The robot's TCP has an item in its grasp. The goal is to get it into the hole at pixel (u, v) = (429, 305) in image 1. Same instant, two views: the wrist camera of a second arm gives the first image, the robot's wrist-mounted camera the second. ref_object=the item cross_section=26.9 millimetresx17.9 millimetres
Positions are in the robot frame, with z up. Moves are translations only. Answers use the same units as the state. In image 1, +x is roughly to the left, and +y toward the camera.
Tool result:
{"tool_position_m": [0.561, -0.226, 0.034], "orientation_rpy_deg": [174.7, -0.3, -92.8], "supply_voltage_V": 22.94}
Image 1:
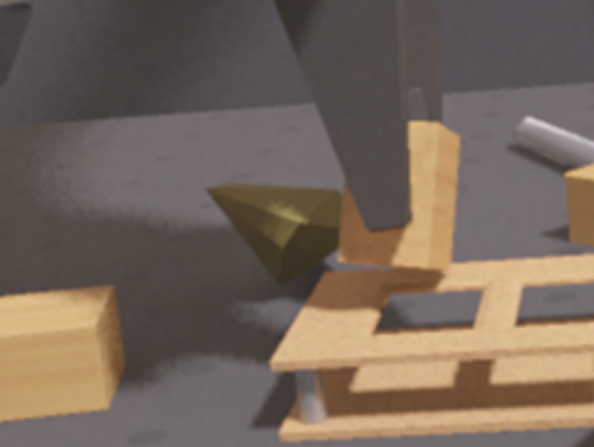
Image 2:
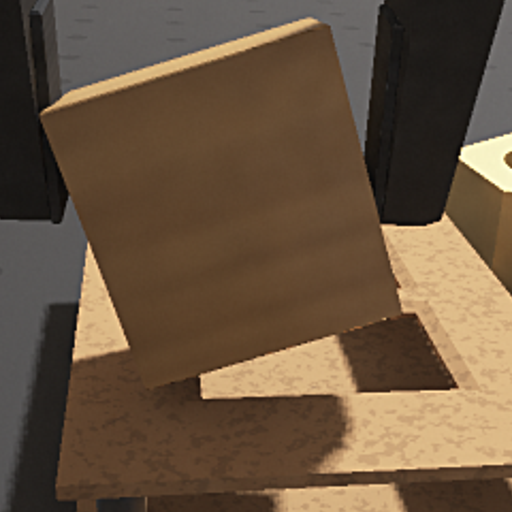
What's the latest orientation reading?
[174.7, -0.3, -92.8]
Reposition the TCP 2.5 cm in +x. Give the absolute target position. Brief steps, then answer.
Now at [0.561, -0.226, 0.034]
Move by [0.025, 0.000, 0.000]
x: 0.561 + 0.025 = 0.586
y: -0.226 + 0.000 = -0.226
z: 0.034 + 0.000 = 0.034
Answer: [0.586, -0.226, 0.034]
